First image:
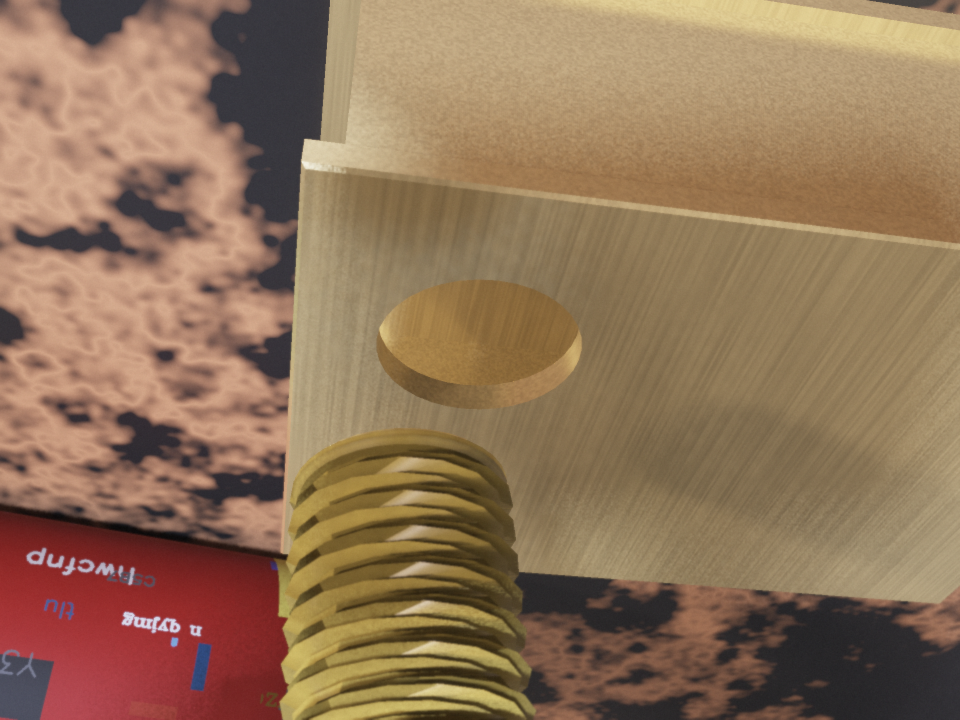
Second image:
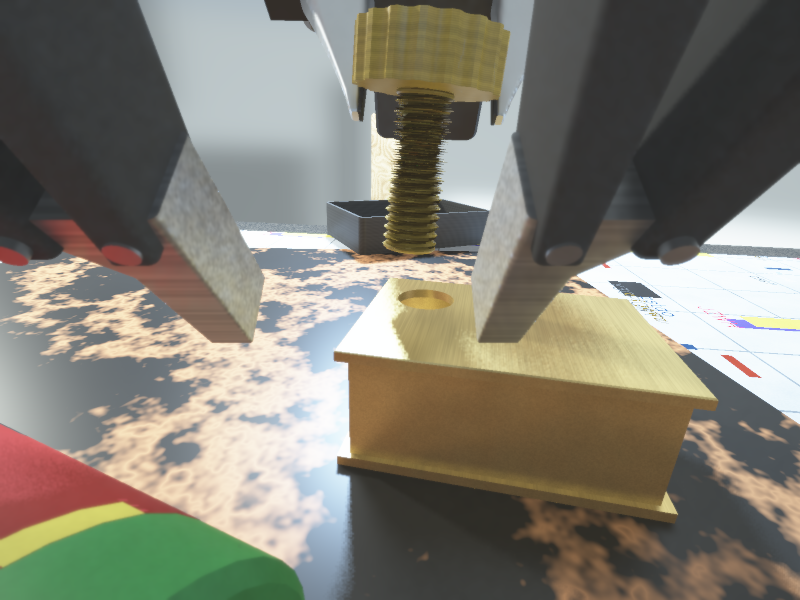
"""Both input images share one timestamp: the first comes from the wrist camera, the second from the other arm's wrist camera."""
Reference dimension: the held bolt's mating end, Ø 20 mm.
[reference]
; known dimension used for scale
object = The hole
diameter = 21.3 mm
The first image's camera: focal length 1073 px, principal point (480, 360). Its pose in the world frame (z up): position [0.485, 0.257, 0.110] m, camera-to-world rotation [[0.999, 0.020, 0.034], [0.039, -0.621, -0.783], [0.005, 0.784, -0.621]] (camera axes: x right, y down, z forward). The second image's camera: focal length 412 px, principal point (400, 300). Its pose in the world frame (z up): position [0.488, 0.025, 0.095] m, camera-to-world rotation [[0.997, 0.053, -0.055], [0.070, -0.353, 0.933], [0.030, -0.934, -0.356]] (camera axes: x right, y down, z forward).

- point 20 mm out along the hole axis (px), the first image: (480, 518)
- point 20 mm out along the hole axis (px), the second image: (428, 247)

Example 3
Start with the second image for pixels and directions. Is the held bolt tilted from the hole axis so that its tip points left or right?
left

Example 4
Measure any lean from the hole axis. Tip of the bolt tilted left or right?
Left
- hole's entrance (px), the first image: (479, 349)
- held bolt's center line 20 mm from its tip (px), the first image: (407, 702)

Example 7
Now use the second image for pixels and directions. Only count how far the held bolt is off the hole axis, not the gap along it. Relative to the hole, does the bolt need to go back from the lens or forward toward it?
Forward toward the lens, 3 mm.

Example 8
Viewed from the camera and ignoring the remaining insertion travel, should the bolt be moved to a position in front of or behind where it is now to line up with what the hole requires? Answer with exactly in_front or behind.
in_front
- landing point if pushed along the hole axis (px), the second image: (407, 294)

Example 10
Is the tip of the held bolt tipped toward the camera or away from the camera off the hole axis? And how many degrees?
0°
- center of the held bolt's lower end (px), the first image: (400, 485)
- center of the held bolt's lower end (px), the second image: (408, 247)
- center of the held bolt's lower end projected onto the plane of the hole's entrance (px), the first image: (408, 328)
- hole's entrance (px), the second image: (425, 298)
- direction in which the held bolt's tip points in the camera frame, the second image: [-0.10, 0.93, 0.35]
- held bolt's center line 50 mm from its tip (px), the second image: (424, 99)

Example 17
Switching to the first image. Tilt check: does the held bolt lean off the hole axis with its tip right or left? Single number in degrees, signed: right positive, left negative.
-4
